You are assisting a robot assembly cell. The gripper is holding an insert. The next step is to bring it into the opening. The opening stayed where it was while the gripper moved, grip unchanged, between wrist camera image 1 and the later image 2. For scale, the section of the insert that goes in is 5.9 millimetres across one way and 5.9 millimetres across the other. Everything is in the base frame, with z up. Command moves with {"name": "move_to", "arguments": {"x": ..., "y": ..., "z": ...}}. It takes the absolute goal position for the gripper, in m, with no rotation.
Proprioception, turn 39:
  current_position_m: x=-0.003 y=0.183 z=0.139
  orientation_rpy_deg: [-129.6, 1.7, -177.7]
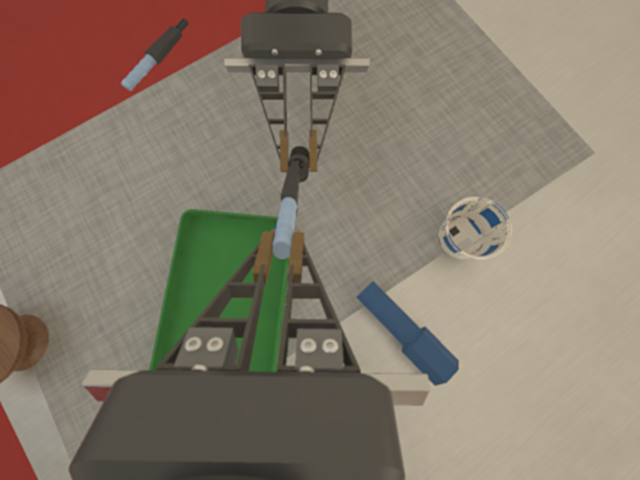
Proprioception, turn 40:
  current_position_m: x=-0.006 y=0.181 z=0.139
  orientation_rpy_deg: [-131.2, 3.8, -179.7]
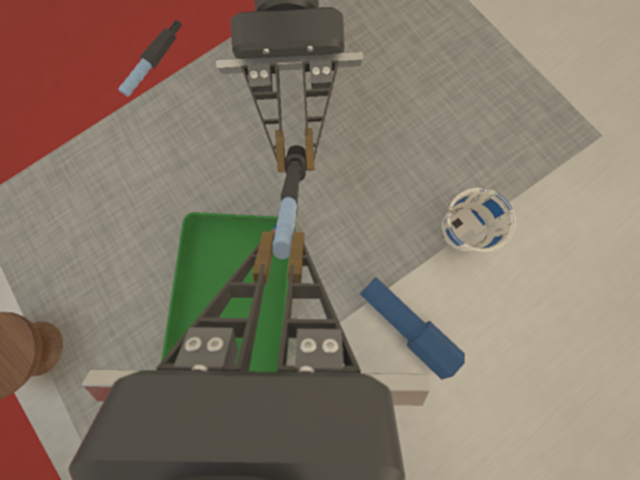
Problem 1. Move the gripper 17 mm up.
{"name": "move_to", "arguments": {"x": -0.006, "y": 0.181, "z": 0.156}}
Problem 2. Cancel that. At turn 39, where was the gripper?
x=-0.003 y=0.183 z=0.139
